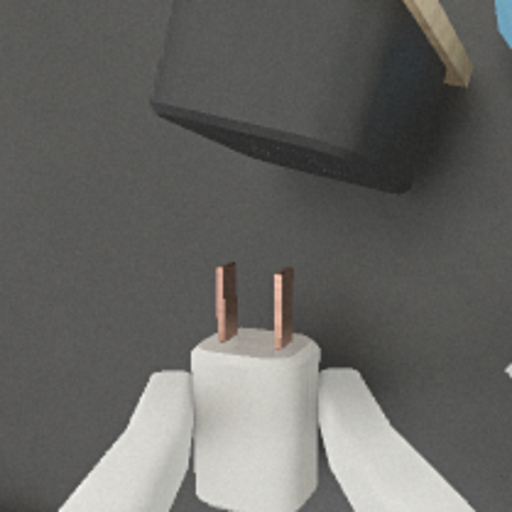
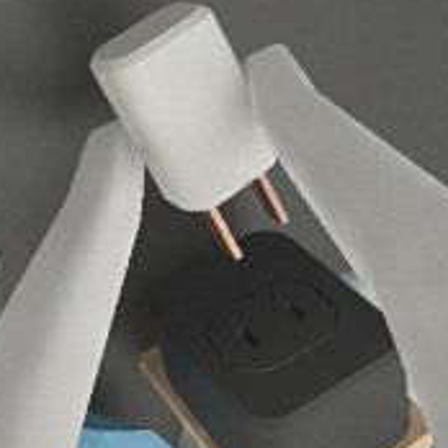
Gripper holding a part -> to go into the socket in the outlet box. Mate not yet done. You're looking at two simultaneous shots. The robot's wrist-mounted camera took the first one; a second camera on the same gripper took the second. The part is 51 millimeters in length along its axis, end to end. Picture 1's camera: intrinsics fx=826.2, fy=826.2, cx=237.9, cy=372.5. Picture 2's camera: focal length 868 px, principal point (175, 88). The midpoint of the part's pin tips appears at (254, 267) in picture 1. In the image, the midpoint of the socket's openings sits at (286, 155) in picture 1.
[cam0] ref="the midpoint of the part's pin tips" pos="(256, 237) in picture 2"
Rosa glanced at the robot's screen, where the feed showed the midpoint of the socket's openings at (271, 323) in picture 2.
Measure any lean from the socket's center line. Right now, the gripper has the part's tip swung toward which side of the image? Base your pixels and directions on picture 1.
Left
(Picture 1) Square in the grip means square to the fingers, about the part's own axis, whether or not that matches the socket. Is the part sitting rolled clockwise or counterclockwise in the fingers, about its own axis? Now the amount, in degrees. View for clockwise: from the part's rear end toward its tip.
Counterclockwise, 26°
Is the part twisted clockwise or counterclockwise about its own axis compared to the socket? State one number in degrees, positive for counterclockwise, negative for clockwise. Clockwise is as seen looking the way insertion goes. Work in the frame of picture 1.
-1
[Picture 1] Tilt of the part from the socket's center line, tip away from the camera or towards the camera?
Towards
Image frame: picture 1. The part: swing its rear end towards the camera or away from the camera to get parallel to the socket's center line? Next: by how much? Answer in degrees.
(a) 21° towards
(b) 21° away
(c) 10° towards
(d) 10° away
c
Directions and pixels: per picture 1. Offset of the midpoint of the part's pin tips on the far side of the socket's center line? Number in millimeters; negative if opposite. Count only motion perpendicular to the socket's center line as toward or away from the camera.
2.7
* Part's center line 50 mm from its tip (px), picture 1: (256, 489)
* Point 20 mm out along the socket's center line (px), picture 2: (259, 253)
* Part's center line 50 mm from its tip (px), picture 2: (148, 36)
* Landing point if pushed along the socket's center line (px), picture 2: (270, 314)
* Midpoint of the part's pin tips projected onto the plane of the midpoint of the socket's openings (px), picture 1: (285, 156)
